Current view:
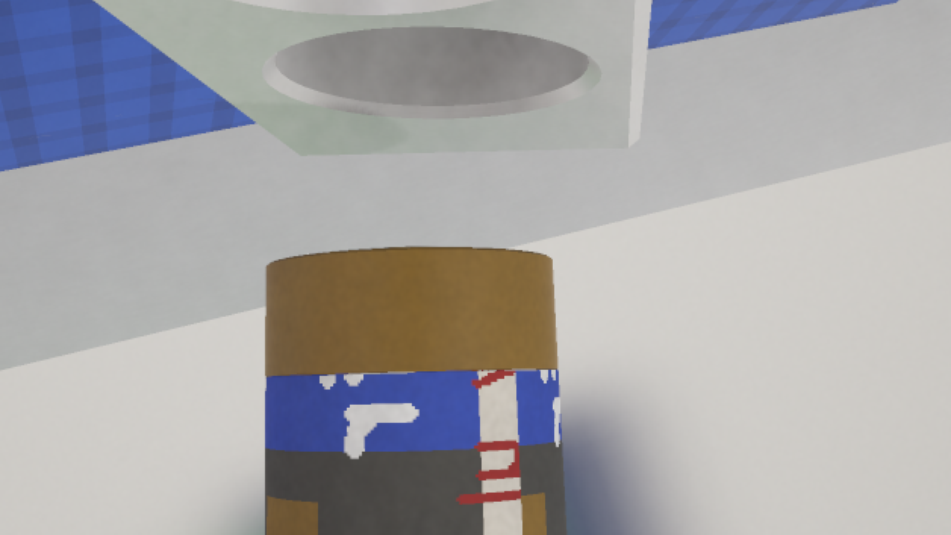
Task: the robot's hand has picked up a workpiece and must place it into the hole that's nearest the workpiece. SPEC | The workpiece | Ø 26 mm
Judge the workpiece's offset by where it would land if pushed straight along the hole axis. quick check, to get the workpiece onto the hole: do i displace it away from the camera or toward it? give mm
toward the camera, 6 mm

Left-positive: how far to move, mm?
-2 mm

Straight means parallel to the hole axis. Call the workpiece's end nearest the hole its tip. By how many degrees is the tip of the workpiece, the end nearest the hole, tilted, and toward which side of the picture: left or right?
2° to the left

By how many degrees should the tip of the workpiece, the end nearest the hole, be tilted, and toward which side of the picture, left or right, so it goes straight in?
2° to the right

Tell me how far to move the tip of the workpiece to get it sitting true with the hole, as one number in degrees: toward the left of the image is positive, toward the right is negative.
-2°
